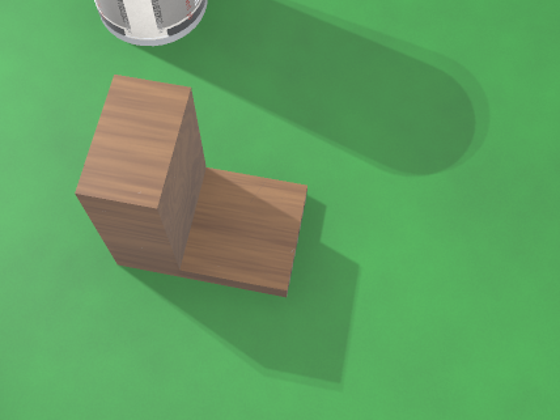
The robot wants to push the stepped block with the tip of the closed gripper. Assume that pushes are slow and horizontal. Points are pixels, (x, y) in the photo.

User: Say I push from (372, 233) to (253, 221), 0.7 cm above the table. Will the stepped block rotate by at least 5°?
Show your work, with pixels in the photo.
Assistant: In the photo, it goes mostly left.
The center of mass is at (168, 192). Projected to the push's height, it's at (176, 216).
The push's line passes through the center of mass.
Pushing left, through the center of mass, slides it with almost no turn.
Answer: No
